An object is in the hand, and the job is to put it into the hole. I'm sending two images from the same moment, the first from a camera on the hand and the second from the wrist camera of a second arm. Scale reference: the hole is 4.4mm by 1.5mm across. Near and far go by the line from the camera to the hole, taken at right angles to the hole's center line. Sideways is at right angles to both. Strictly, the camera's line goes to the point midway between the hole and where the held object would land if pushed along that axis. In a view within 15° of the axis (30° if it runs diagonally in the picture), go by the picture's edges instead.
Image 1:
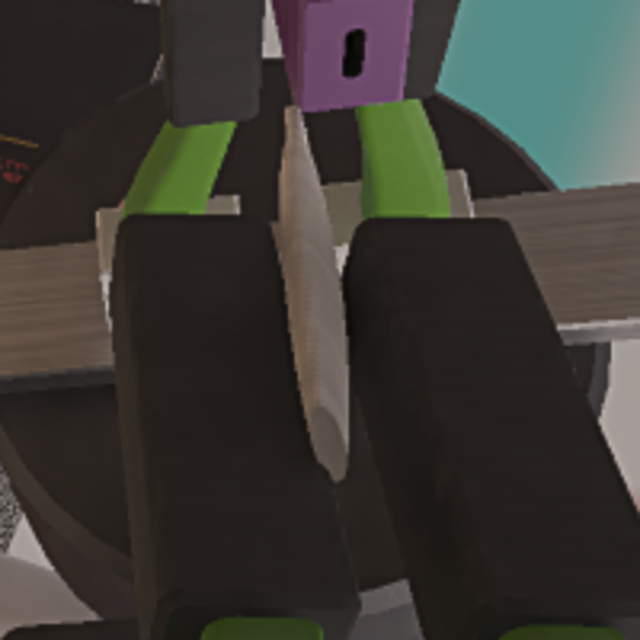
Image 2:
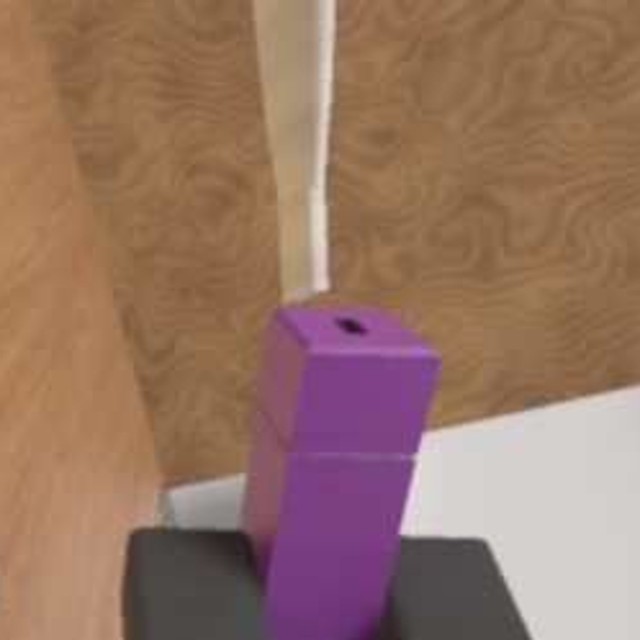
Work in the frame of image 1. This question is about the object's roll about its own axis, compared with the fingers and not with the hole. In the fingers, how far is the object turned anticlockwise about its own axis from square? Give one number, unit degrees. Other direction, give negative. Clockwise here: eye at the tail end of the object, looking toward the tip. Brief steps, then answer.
Across its tip, its midline runs from (289, 132) to (304, 128)
Square in the fingers, that would run from (289, 129) to (304, 130)
So it's rolled about 21° anticlockwise
Final answer: 21
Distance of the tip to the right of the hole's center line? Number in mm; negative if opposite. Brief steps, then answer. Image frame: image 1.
Tip at (297, 130), hole at (353, 54)
Gap along the axis ≈ 2.5 mm
Pushed straight in, it lands at (292, 108)
Its miss has a component of 73.1 px to the left
Scale that way ≈ 14.55 px/mm
Offset = 73.1 / 14.55 = 5.0 mm
Final answer: -5.0
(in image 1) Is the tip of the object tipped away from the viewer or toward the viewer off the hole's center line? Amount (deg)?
Away, 23 deg
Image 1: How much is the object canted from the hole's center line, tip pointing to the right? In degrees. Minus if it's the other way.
1
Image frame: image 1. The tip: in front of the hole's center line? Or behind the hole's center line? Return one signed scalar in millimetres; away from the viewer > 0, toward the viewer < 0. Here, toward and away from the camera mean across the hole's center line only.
3.3
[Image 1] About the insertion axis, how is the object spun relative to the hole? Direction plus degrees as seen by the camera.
CCW 12°
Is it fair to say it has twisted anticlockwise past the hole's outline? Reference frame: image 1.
Yes
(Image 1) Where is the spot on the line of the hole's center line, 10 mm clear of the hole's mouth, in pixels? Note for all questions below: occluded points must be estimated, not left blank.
(380, 147)
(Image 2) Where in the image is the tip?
(304, 297)
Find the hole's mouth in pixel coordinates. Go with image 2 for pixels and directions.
(350, 326)
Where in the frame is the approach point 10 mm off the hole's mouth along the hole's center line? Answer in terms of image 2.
(383, 148)
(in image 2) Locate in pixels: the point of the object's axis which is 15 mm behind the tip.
(294, 19)
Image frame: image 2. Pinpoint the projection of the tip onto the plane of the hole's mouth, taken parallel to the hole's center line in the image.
(297, 342)
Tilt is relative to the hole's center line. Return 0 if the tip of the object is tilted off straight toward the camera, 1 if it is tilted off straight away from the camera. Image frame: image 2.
0
